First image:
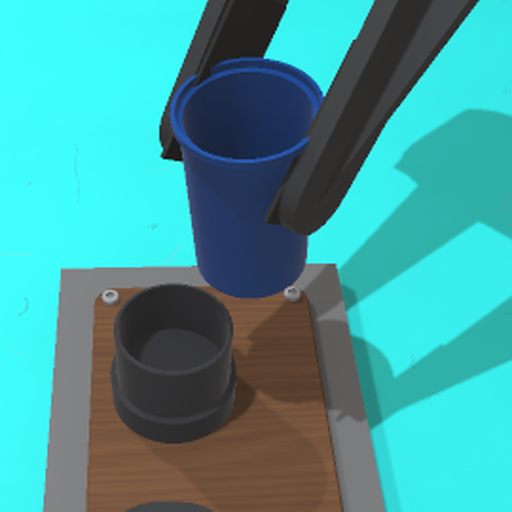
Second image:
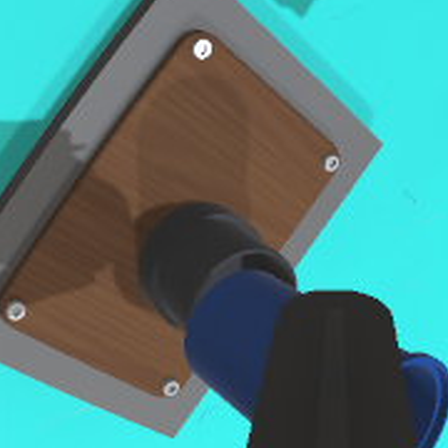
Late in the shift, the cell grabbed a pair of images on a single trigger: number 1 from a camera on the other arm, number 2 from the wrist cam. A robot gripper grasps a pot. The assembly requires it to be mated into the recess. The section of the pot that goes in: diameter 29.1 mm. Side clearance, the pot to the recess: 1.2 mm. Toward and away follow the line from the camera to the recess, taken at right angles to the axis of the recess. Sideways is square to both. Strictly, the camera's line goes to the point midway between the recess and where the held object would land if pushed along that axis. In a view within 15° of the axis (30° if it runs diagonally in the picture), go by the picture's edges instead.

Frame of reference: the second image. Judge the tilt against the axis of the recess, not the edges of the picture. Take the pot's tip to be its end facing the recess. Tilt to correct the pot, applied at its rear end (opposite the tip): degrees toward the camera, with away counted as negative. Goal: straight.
4°
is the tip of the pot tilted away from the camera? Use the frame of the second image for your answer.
no
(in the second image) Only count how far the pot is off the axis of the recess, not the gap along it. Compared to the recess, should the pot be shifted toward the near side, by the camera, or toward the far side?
Toward the far side, 20.0 mm.
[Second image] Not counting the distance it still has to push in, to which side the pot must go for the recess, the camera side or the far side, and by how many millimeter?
To the far side, 20.0 mm.
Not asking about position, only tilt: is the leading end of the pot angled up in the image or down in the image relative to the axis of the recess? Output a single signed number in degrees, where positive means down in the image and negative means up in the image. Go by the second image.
5
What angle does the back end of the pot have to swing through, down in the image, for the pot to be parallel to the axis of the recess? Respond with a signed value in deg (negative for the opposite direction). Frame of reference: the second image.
5
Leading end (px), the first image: x=251, y=254
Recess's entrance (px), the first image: x=173, y=326
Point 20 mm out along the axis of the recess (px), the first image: x=173, y=278
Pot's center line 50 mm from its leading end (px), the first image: x=247, y=108
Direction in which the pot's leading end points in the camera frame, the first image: [0.09, 0.58, 0.81]
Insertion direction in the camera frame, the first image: [0.00, 0.64, 0.76]
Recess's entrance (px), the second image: x=246, y=306
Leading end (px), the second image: x=237, y=328
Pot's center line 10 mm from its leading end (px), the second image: x=263, y=346
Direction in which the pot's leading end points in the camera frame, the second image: [-0.67, -0.31, 0.68]
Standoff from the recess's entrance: 25.8 mm
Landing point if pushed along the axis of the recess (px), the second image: x=188, y=282
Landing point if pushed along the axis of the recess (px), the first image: x=245, y=318
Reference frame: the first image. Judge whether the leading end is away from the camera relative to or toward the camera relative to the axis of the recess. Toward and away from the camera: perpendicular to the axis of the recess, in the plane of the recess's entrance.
Away
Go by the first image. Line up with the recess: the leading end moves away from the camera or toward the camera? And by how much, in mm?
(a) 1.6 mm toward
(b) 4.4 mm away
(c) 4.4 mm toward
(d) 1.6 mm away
c
